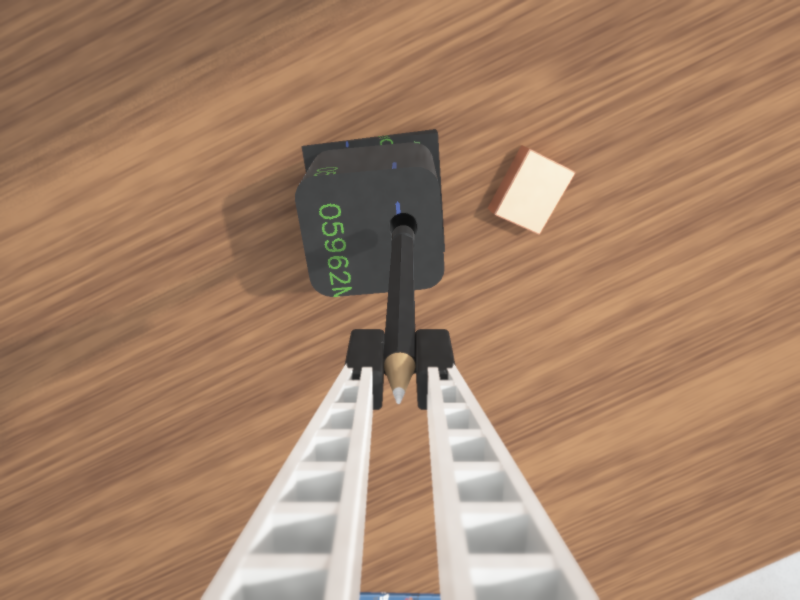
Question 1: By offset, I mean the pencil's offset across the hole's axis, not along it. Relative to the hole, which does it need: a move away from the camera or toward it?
away
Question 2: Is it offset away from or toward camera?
Toward
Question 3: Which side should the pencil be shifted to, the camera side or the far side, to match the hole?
The far side, 1.0 mm.
